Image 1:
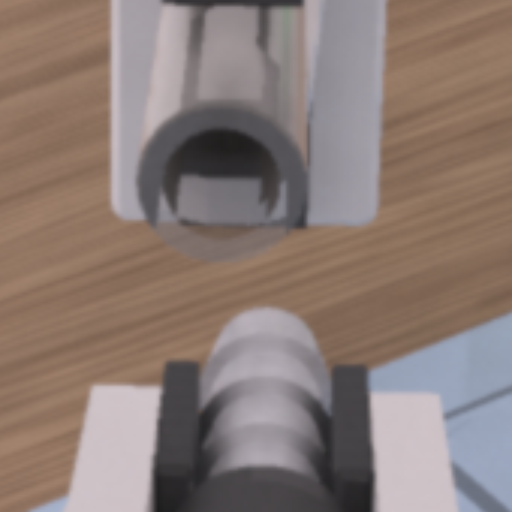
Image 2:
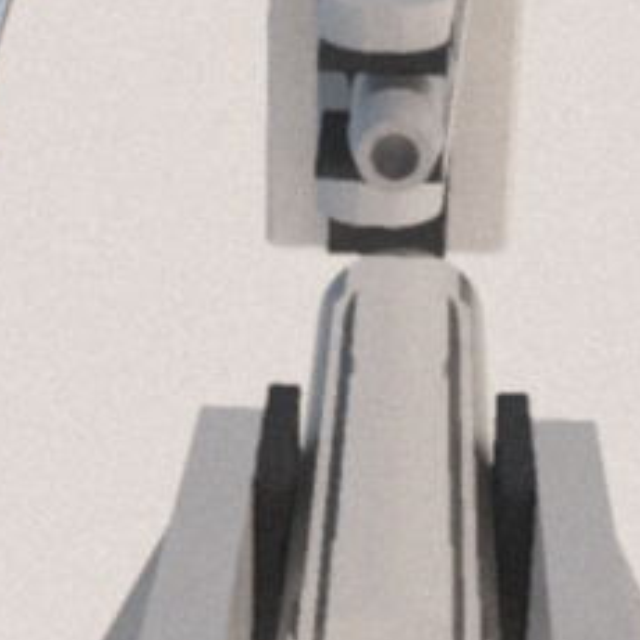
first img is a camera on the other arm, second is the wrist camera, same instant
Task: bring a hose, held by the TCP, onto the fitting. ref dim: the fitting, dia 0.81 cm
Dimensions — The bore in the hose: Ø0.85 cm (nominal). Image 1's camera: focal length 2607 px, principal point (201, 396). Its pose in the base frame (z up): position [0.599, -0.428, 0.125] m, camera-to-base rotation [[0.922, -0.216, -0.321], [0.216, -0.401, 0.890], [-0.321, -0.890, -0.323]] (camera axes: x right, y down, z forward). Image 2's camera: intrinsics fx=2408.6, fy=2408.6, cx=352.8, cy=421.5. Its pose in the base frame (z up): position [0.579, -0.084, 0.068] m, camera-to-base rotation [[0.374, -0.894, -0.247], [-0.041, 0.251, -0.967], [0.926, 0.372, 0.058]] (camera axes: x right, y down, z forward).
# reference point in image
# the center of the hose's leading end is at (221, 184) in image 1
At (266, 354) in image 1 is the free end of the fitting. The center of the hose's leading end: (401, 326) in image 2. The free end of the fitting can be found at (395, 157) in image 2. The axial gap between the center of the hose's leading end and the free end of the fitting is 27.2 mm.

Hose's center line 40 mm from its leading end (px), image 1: (233, 20)
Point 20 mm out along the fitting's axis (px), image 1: (269, 236)
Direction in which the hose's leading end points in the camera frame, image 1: [-0.03, 0.42, -0.90]
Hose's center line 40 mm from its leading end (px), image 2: (390, 596)
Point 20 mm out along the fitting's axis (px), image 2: (390, 244)
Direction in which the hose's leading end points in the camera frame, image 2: [0.03, -0.43, 0.90]
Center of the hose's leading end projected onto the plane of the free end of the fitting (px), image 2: (406, 198)
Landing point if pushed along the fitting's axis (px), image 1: (210, 337)
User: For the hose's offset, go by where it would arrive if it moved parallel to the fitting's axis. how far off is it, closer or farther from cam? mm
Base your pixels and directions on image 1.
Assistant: closer, 0.9 mm
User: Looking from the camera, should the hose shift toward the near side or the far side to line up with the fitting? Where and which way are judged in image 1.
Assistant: Far side
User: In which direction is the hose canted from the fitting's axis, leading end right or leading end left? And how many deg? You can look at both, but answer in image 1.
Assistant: 0.0°
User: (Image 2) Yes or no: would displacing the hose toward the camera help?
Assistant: Yes
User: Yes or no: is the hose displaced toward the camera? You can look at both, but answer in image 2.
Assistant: No
